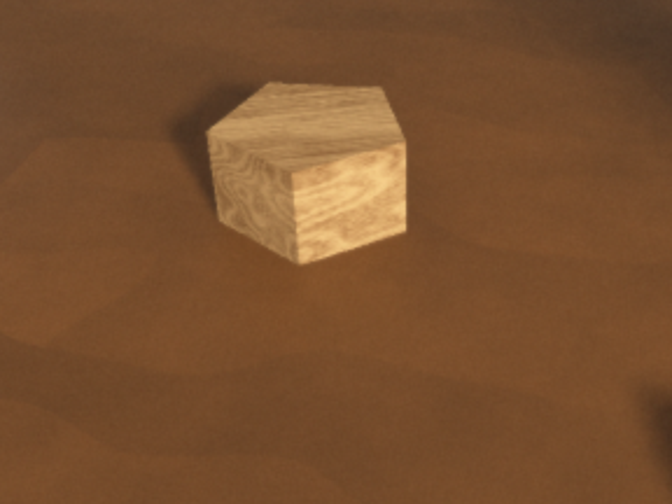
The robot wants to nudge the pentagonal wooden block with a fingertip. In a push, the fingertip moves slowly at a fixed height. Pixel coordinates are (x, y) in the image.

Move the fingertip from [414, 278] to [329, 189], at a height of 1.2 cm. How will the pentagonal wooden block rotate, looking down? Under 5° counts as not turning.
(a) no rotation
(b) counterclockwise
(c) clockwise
a
